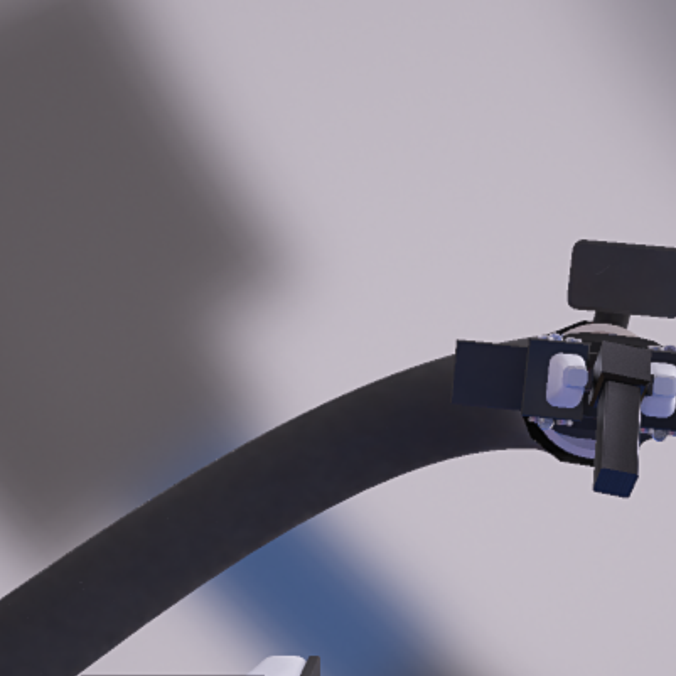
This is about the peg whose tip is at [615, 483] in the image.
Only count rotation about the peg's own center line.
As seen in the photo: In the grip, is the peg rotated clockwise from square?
Yes
